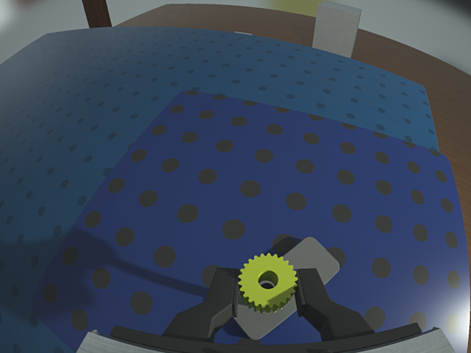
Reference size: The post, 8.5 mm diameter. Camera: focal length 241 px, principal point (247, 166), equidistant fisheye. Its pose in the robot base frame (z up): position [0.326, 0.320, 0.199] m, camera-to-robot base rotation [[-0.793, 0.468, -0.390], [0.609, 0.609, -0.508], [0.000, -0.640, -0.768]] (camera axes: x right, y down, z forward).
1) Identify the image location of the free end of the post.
(266, 289)
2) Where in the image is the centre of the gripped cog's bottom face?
(265, 288)
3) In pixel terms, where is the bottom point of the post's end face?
(267, 295)
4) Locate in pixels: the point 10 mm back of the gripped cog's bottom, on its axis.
(267, 283)
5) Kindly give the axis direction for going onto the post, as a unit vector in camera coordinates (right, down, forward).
[0.00, 0.64, 0.77]
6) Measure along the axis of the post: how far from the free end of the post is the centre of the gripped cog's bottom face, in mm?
Hard to tell from nearly end-on: probably 0 to 5 mm. A side view would help.
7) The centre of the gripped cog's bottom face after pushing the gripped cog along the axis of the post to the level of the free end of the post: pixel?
(265, 289)
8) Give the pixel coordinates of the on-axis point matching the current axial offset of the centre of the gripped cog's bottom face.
(267, 288)
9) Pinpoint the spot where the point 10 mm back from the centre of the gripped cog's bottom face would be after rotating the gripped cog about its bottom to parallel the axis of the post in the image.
(267, 285)
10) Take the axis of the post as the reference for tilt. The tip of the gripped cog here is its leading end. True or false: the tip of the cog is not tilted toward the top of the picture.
True
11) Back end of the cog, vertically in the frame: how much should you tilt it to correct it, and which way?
5°, down
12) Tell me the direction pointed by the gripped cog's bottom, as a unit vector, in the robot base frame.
[0.05, 0.07, -1.00]
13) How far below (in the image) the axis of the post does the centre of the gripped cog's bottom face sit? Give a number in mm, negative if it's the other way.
0.0
